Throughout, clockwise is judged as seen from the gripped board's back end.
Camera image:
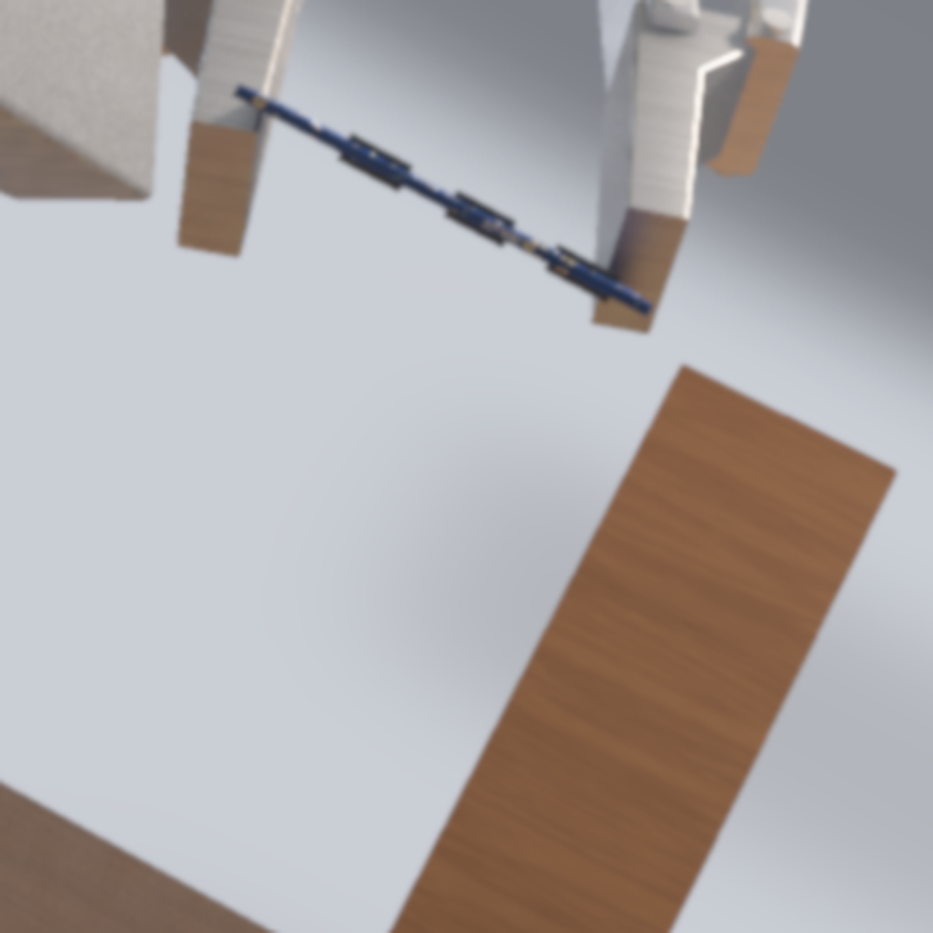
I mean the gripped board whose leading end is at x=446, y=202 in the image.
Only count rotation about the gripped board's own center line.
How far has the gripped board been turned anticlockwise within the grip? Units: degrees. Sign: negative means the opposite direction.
17
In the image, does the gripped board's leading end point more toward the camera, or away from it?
toward
